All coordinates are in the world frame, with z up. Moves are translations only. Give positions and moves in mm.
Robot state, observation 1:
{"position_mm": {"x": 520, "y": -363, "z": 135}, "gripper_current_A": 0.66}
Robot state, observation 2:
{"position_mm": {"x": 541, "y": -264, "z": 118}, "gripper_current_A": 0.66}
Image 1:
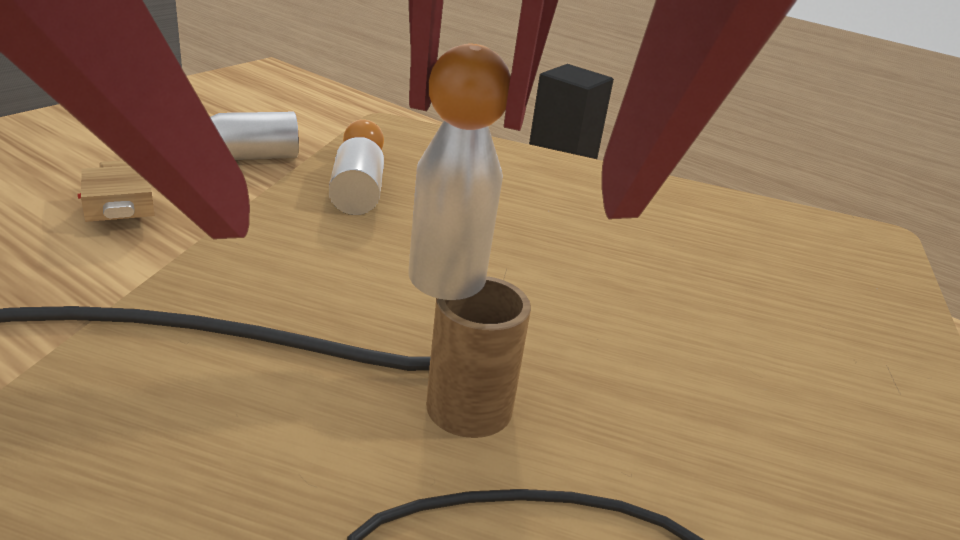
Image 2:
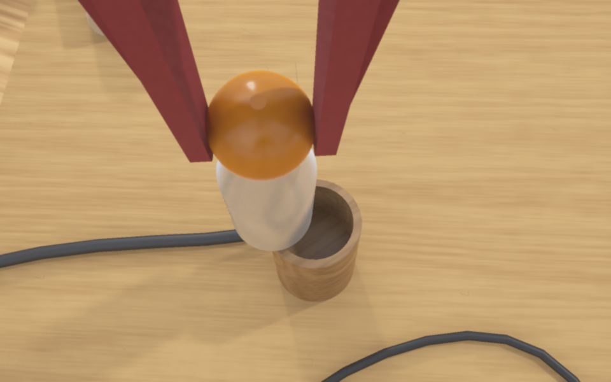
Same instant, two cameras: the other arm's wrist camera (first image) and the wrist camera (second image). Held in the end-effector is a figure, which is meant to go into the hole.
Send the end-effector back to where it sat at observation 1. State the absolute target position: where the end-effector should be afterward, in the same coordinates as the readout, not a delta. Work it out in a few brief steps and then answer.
Now at {"x": 541, "y": -264, "z": 118}
Move by {"x": -21, "y": -99, "z": 17}
x: 541 - 21 = 520
y: -264 - 99 = -363
z: 118 + 17 = 135
Answer: {"x": 520, "y": -363, "z": 135}
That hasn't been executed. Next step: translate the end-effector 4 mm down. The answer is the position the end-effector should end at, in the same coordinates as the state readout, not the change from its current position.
{"x": 541, "y": -264, "z": 114}
